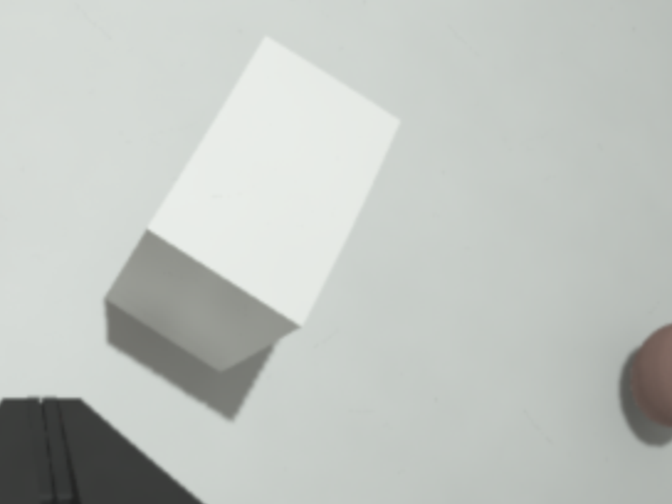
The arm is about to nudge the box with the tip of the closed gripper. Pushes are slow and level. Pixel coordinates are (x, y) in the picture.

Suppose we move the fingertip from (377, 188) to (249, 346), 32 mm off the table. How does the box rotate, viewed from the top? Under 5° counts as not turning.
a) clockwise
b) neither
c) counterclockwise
a
